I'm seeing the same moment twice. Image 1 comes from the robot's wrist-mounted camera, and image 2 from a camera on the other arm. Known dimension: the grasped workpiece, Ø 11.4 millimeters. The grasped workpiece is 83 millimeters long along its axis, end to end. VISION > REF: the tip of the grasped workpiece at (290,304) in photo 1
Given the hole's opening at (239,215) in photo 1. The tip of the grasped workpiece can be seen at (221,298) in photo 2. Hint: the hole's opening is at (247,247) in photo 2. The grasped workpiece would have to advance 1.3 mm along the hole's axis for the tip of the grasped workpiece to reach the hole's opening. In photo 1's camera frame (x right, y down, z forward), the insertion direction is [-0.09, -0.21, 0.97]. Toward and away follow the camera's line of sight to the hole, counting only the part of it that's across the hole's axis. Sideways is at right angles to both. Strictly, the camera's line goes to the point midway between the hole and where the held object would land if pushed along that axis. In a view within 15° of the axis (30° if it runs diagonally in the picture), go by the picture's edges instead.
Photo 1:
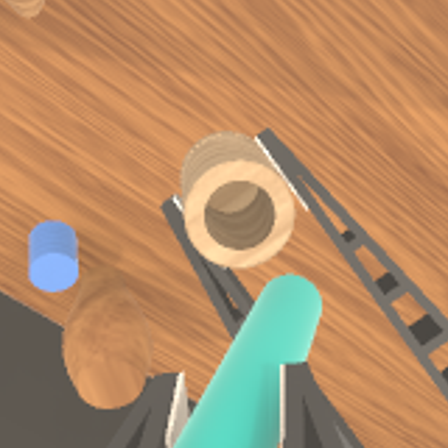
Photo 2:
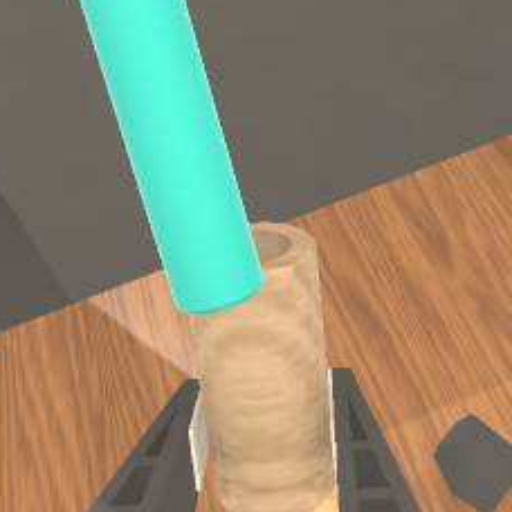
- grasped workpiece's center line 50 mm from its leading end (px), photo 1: (249,398)
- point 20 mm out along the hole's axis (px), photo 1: (248,240)
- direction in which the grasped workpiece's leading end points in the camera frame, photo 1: [0.14, -0.19, 0.97]
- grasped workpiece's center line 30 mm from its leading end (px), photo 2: (150,59)
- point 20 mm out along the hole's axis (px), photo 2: (231,111)
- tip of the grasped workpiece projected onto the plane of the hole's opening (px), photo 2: (223,307)
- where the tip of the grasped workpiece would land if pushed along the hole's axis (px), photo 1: (290,302)

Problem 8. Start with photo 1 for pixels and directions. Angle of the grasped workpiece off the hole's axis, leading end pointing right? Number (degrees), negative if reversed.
12

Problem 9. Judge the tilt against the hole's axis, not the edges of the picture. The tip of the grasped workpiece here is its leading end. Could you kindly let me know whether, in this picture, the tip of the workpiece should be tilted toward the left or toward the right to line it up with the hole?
The tip should be tilted toward the left.

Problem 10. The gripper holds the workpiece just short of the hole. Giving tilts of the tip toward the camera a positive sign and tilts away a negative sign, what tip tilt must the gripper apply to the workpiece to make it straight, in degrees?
+6°

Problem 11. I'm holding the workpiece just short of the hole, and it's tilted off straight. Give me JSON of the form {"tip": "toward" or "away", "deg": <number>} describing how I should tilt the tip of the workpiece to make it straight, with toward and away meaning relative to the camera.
{"tip": "toward", "deg": 6}

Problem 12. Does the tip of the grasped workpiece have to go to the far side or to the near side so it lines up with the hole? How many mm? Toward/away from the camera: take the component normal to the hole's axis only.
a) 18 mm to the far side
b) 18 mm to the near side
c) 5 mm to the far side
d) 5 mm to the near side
b

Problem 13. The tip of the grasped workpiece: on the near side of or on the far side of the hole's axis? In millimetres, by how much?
far side, 18 mm

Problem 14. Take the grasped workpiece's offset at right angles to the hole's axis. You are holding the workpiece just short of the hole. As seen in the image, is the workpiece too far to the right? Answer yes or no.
Yes

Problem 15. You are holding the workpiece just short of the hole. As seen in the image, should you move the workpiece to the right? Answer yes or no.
No

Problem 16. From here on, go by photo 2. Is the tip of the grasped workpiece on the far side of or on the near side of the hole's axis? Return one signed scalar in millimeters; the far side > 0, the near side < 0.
-18

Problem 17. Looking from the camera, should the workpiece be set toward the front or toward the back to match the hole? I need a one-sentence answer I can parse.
It should be set toward the back.
